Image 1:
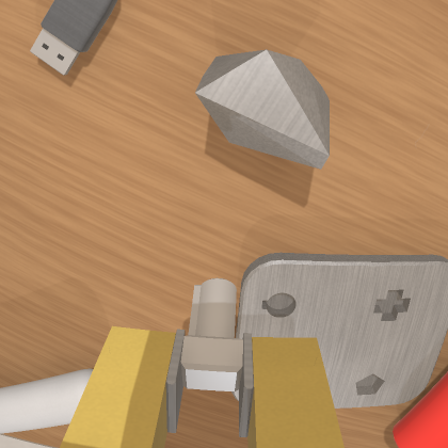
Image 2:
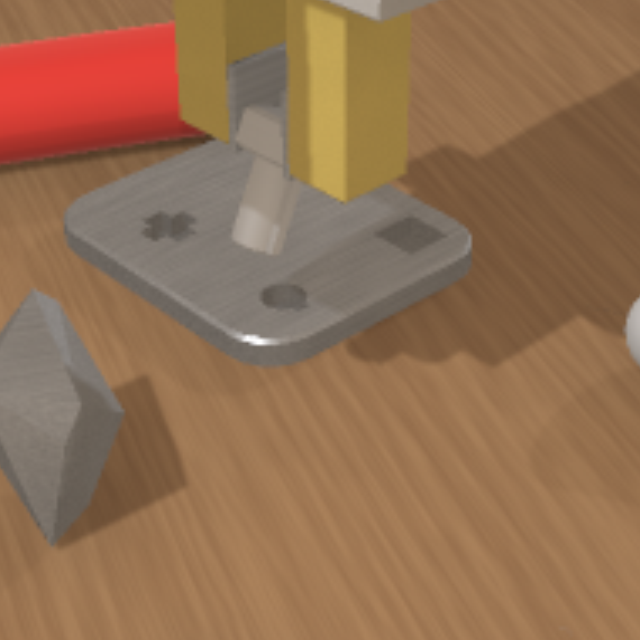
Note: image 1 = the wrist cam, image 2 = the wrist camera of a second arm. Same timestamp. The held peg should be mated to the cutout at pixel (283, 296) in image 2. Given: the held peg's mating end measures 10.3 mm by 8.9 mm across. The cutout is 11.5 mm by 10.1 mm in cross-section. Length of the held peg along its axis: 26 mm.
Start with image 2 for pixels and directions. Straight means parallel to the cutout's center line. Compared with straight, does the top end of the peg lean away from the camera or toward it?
away

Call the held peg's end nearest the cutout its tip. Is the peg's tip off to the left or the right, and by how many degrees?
The left, 18°

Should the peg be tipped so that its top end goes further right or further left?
left

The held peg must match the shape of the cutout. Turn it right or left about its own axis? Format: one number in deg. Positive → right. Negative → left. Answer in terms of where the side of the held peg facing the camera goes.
-1

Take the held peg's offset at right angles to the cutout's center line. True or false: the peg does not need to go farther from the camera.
False

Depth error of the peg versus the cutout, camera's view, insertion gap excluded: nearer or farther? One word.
nearer
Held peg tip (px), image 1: [218, 287]
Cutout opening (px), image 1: [281, 305]
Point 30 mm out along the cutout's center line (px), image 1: [290, 360]
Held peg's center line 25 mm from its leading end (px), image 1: [211, 378]
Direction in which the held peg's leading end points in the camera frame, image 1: [0.07, -0.53, 0.84]
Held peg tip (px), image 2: [253, 245]
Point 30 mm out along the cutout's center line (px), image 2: [281, 175]
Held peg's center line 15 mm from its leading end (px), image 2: [276, 170]
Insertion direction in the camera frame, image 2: [0.01, 0.72, 0.69]
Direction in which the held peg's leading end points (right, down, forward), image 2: [-0.29, 0.85, 0.45]
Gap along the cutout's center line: 33.7 mm
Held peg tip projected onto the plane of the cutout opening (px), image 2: [257, 389]
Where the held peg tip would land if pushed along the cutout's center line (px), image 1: [222, 233]
